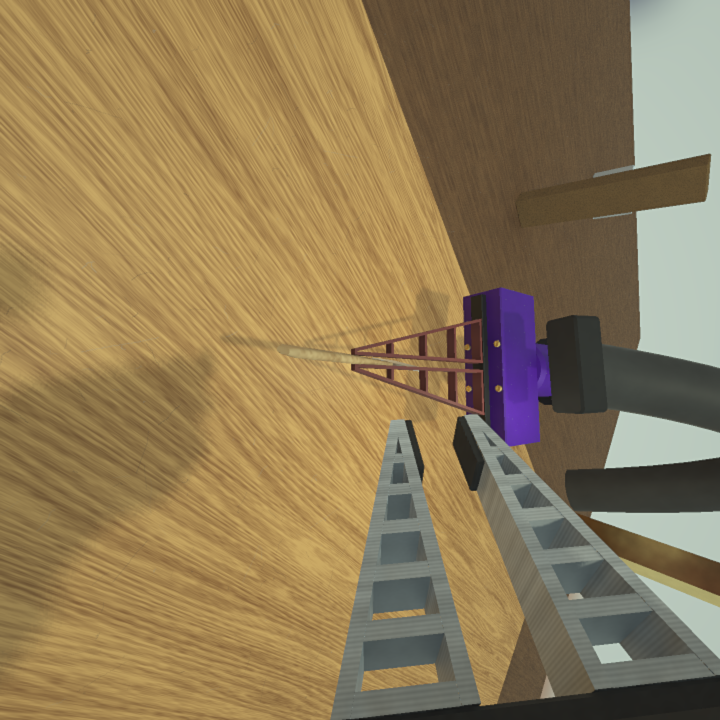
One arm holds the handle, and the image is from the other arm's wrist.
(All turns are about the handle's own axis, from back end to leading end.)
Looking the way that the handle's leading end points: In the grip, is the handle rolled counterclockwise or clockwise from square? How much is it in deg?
15° counterclockwise

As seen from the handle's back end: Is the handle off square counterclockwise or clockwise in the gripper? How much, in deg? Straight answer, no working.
15° counterclockwise

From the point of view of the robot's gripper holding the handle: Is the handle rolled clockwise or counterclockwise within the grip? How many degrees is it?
15° counterclockwise

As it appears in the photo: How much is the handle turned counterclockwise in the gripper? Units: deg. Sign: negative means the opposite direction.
-15
